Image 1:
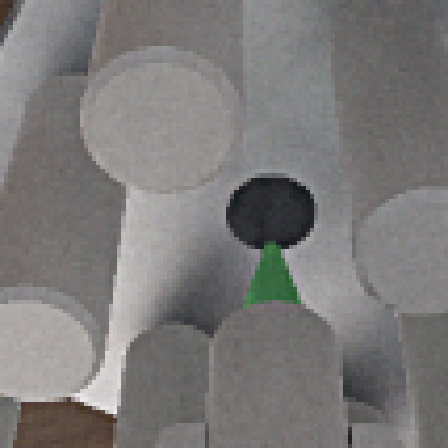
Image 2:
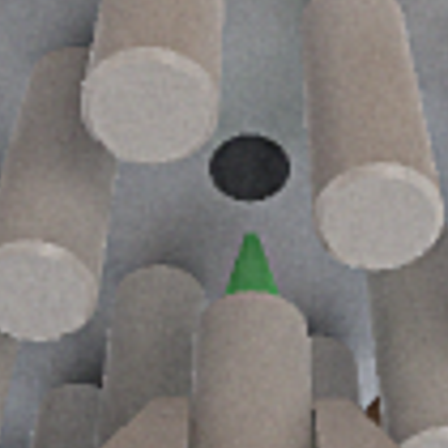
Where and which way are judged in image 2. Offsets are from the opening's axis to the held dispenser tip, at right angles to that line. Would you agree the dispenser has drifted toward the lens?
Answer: No

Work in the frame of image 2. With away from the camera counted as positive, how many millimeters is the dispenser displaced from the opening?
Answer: 2.9 mm

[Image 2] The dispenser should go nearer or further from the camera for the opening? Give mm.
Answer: Nearer, 2.9 mm.
